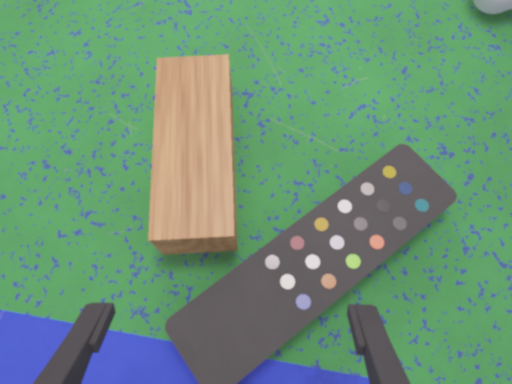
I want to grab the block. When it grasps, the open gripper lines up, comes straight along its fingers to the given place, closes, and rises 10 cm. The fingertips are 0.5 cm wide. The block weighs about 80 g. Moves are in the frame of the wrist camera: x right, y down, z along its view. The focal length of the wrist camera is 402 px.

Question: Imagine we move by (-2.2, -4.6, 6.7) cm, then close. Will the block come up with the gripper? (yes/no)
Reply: no

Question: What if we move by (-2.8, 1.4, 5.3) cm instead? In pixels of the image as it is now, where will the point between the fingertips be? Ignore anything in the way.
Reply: (175, 304)

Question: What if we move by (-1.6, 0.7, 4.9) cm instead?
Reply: (202, 292)

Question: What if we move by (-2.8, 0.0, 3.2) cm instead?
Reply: (167, 284)

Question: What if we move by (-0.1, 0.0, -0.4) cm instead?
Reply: (227, 311)
